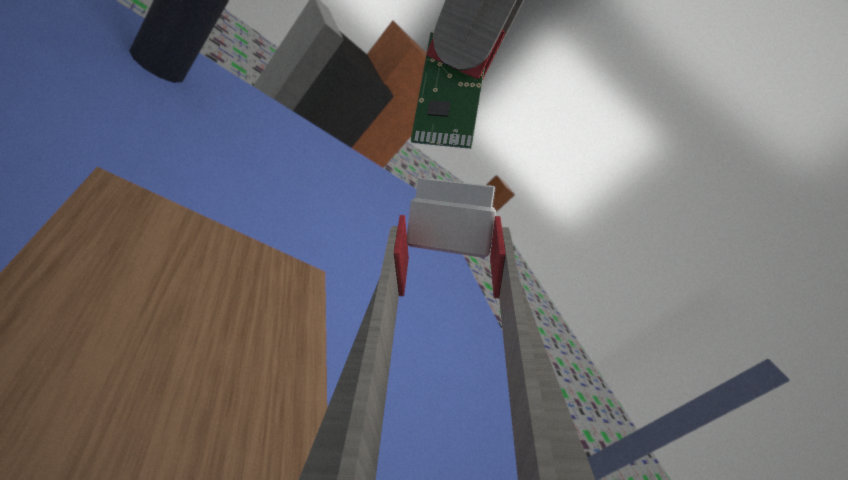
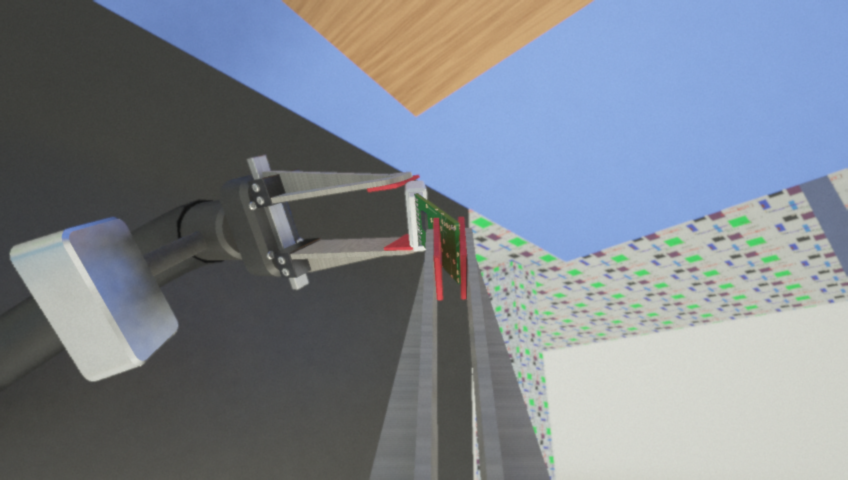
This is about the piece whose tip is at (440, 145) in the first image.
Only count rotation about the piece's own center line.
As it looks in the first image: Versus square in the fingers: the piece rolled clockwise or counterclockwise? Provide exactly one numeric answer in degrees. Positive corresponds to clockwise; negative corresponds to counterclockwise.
+2
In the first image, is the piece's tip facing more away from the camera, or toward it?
Toward
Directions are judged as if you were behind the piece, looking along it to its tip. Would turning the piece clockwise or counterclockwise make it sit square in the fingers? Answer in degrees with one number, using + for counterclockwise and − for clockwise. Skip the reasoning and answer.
-2
